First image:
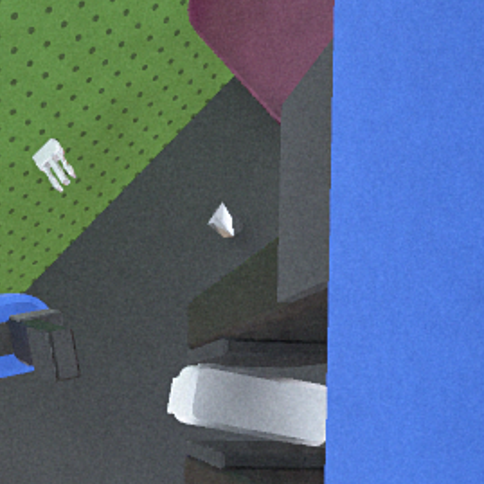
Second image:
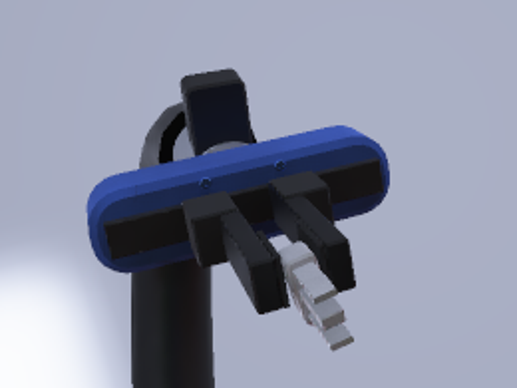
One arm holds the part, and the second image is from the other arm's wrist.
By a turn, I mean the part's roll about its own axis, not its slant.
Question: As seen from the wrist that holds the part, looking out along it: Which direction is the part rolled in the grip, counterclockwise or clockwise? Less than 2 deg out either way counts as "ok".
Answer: Clockwise
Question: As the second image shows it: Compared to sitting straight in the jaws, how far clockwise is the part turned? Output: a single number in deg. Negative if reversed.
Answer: -9
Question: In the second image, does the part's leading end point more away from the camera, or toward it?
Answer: Toward
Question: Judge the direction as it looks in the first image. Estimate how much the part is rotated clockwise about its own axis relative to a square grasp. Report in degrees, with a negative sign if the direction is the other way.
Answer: +9
